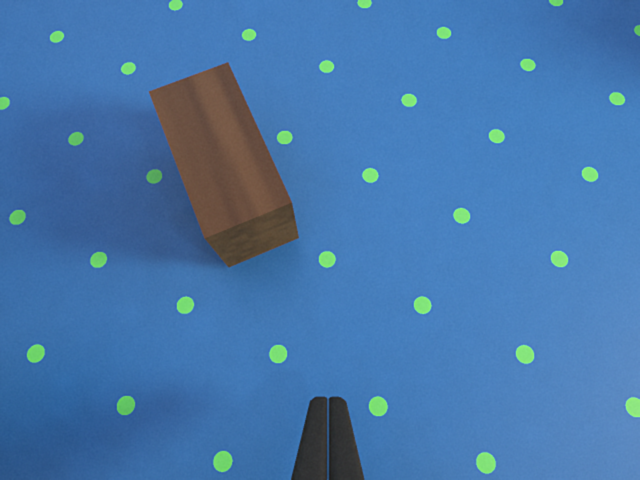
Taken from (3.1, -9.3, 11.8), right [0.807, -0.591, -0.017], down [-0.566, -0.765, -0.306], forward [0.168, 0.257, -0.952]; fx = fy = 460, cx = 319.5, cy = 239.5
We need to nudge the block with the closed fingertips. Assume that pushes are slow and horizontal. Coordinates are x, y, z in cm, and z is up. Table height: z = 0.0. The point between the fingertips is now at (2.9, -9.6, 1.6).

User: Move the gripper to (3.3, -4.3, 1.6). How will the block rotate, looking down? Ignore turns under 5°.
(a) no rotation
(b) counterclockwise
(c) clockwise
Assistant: c

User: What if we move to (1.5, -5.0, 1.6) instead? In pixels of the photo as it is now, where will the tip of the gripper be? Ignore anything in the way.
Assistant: (159, 274)

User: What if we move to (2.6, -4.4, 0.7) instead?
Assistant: (197, 237)

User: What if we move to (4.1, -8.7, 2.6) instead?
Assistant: (351, 333)
